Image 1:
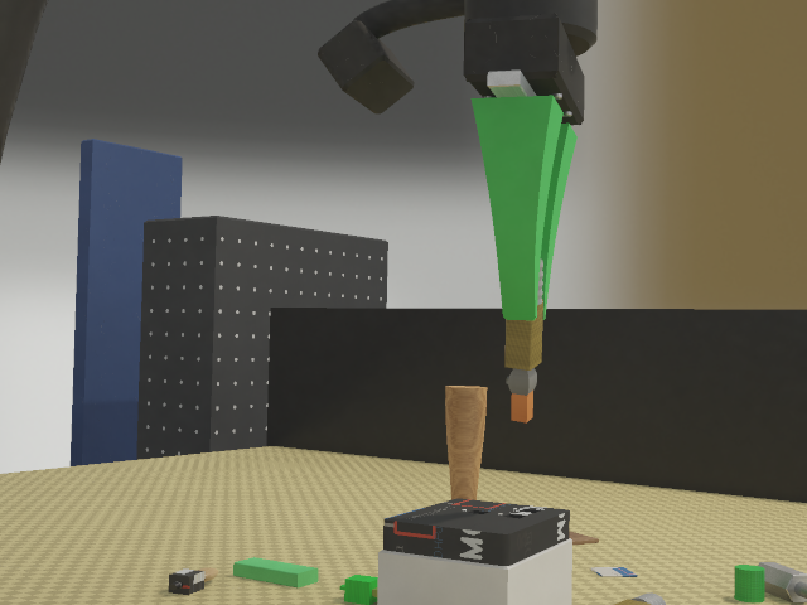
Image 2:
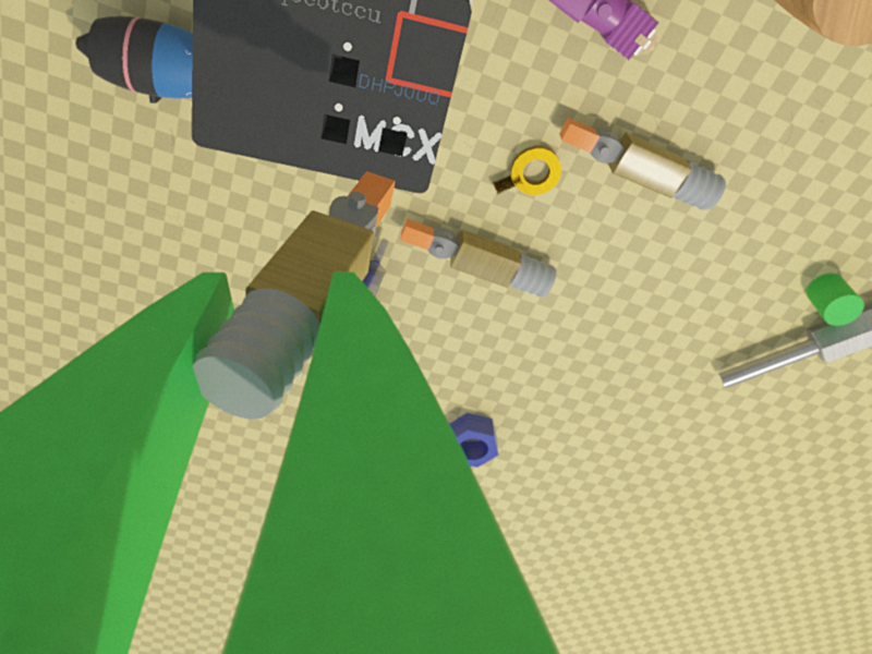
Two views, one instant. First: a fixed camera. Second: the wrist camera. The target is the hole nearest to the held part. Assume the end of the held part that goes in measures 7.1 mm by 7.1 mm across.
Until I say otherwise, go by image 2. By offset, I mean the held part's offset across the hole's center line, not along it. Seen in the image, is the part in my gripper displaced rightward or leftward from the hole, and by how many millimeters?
Leftward, 1.7 mm
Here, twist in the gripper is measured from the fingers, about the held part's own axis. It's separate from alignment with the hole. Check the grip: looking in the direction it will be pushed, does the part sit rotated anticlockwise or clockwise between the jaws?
It sits rotated clockwise between the jaws.
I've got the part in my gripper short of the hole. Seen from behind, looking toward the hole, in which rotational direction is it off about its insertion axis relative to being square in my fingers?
Clockwise
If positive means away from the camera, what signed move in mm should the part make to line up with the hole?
+3.7 mm
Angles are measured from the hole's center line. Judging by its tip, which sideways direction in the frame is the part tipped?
Right
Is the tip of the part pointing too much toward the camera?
Yes
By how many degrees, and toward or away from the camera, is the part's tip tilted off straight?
6 degrees, toward the camera.
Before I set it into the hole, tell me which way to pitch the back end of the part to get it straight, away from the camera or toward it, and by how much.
Toward the camera by 6°
